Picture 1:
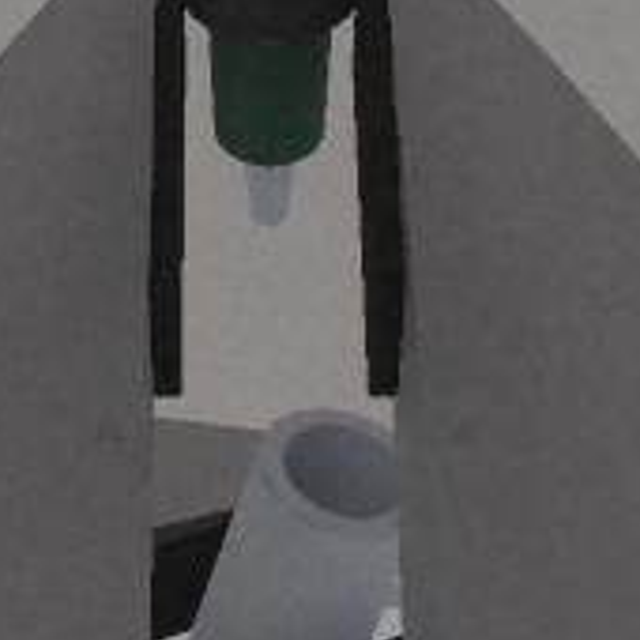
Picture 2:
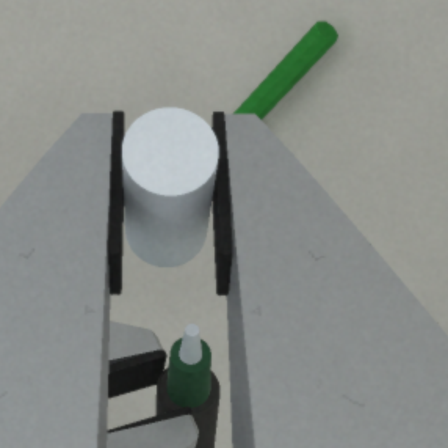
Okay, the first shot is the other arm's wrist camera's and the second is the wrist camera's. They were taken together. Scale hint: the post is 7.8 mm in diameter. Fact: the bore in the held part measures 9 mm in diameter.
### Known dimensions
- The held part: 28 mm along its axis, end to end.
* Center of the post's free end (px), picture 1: [269, 213]
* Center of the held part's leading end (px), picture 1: [344, 470]
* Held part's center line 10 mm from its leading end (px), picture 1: [306, 567]
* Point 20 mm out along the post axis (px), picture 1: [268, 415]
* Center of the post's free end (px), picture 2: [192, 330]
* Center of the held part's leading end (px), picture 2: [166, 229]
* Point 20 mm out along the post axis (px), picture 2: [196, 259]
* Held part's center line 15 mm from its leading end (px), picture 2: [168, 190]
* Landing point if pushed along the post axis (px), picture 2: [163, 309]
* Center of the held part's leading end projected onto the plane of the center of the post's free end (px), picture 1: [352, 245]

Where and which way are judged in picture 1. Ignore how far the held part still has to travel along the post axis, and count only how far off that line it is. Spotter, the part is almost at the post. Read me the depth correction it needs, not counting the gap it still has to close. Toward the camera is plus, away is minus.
-3 mm

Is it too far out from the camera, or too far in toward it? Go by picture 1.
Too far in toward the camera, 3 mm.

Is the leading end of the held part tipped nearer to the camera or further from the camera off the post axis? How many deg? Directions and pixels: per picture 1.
Further, 6°

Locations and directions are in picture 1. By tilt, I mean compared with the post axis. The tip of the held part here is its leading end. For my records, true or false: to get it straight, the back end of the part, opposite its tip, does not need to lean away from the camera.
False

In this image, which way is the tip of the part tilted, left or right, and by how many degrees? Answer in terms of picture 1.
Right, 15 degrees

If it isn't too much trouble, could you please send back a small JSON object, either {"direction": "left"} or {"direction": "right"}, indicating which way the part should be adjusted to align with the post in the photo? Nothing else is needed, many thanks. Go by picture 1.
{"direction": "left"}

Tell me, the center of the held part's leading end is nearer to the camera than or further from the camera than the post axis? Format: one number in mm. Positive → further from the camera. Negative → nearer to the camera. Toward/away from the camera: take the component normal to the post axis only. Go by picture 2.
4

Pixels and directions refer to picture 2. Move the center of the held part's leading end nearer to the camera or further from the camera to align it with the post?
Nearer

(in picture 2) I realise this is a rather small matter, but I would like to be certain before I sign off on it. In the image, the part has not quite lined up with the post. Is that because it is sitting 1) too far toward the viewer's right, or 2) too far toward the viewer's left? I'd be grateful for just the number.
2

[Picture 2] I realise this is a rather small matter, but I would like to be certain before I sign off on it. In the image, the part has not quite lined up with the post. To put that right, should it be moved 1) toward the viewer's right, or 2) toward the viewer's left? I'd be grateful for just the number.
1
